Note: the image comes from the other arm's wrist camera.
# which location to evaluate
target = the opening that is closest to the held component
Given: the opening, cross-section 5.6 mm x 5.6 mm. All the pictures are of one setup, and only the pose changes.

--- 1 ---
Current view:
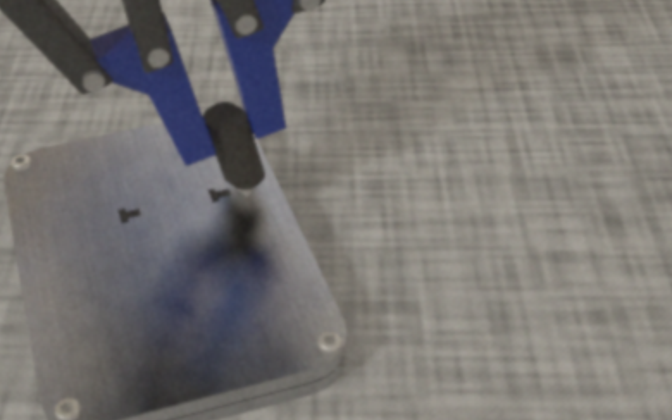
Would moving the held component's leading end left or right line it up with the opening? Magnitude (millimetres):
left, 7.5 mm
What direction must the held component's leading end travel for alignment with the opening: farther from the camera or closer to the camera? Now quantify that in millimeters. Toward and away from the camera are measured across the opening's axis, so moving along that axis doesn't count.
closer, 0.8 mm

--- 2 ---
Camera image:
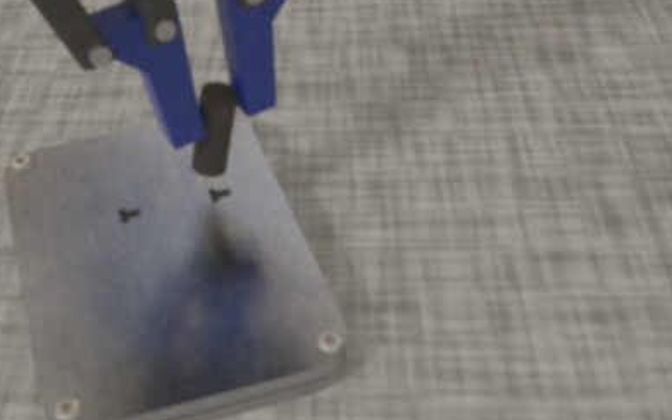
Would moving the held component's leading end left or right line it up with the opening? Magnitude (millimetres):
right, 2.9 mm
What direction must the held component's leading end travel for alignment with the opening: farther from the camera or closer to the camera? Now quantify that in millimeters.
farther, 0.4 mm

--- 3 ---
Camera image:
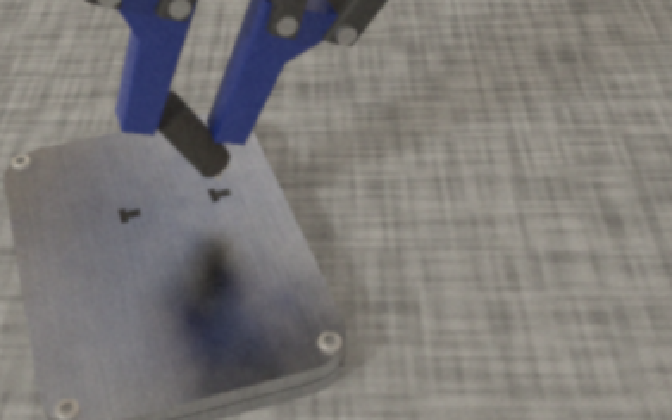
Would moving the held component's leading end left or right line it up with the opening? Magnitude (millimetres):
left, 1.1 mm
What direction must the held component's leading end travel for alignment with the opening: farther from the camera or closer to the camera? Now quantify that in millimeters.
farther, 4.1 mm
